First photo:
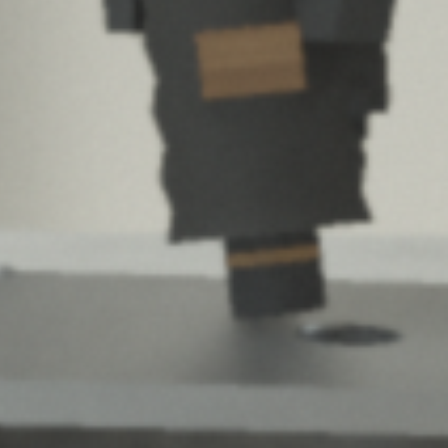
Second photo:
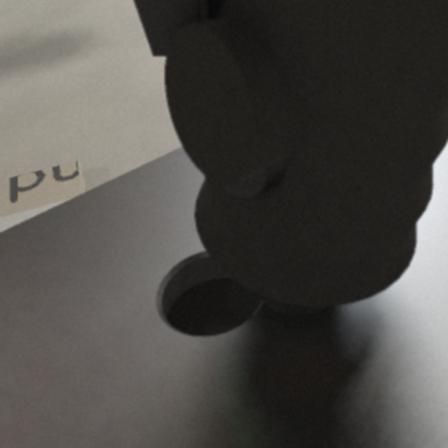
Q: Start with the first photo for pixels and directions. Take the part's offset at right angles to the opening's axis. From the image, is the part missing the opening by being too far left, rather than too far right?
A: Yes
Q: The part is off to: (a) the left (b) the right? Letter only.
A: a
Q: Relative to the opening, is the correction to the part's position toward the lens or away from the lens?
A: Toward the lens
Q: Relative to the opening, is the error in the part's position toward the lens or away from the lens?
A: Away from the lens
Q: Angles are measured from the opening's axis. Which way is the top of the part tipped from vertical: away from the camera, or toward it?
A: away
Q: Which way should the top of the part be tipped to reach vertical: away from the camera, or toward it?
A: toward
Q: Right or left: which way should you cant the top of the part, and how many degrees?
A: Right, 8 degrees
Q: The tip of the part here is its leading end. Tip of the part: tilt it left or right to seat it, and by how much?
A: Left by 8°
